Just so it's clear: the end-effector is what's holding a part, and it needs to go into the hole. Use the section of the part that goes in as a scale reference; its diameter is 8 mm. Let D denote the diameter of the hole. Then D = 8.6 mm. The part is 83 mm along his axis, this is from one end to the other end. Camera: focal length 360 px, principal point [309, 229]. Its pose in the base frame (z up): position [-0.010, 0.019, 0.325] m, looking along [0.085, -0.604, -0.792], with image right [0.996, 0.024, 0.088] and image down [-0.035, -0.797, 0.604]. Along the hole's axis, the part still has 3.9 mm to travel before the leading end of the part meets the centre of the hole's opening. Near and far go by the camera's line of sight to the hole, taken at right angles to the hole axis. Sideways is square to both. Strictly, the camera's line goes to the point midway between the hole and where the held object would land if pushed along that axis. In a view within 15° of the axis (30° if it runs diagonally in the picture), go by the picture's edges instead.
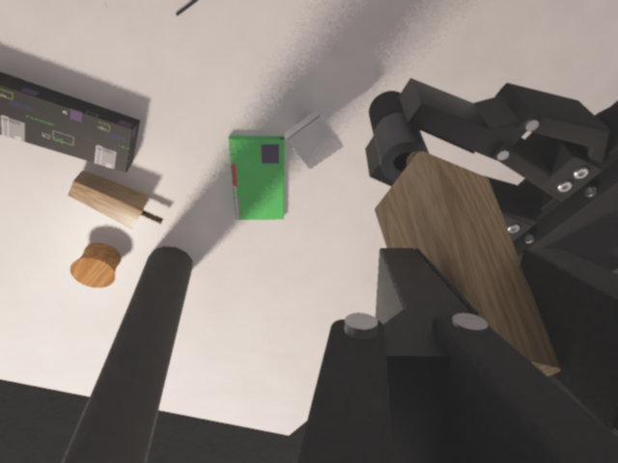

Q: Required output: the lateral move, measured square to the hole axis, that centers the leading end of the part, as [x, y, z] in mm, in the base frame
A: [-2.6, -4.3, -0.9]
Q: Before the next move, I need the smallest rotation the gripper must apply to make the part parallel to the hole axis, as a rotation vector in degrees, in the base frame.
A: [0, 0, 0]
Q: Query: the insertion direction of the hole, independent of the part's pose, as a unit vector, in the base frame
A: [0.08, 0.15, -0.98]
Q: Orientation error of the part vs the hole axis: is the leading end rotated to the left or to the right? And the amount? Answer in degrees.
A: 0°
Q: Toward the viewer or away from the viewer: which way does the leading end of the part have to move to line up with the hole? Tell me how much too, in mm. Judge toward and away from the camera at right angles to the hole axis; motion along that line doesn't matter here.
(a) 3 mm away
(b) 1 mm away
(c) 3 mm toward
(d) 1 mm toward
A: a
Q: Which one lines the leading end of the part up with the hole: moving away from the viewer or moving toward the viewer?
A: Away
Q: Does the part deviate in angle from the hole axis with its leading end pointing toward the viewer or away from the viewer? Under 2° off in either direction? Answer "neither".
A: neither
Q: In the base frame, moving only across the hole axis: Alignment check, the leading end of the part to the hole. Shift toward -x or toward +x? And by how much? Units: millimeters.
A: 3 mm -x
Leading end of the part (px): [416, 159]
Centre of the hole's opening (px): [405, 162]
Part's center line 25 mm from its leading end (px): [431, 203]
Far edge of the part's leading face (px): [418, 167]
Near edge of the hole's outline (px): [402, 154]
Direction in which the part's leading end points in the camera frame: [0.00, -0.72, 0.69]
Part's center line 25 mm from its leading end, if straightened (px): [431, 203]
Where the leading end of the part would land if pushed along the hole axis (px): [414, 153]
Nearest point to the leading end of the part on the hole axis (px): [406, 168]
